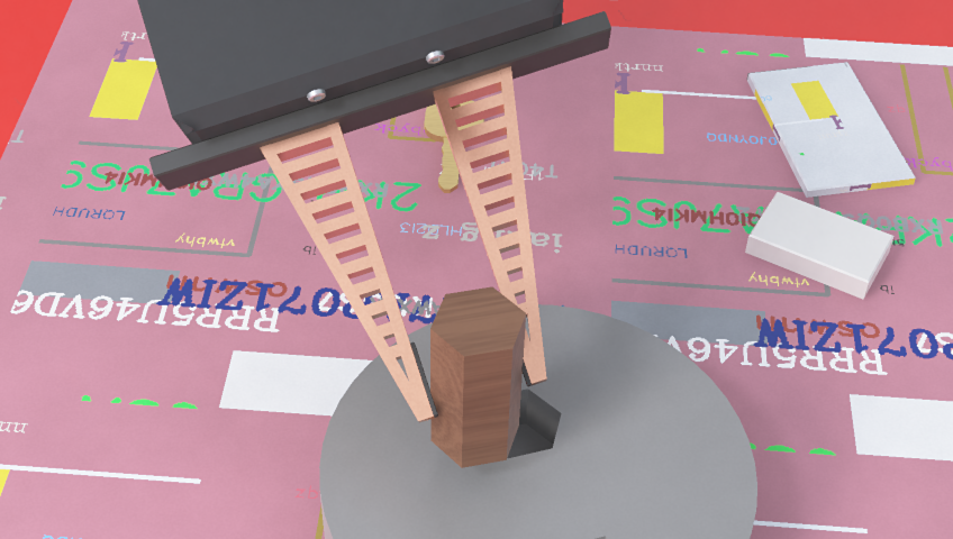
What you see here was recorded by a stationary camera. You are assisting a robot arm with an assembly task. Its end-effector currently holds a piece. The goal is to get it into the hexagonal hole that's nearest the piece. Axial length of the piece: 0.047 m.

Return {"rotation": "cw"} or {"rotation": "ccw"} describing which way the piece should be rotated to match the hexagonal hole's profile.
{"rotation": "ccw"}
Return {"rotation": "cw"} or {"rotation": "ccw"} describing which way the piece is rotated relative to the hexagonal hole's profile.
{"rotation": "cw"}
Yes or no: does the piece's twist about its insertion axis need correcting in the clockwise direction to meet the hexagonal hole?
No
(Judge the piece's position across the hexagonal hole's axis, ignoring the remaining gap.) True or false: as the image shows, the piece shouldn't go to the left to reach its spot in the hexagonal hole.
True
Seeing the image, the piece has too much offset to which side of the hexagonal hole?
The left
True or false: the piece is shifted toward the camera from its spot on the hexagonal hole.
True
